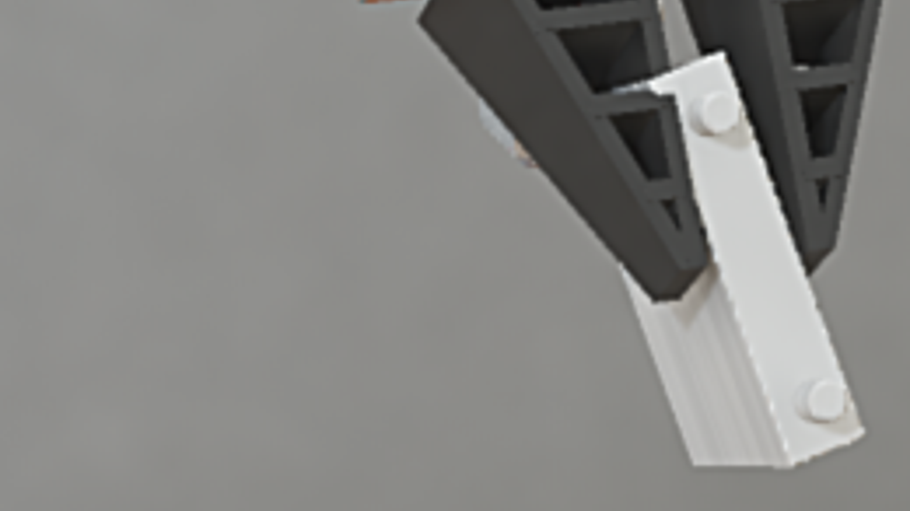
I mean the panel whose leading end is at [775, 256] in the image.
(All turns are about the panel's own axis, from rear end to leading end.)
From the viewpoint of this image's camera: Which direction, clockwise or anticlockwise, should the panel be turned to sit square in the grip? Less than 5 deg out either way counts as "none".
clockwise
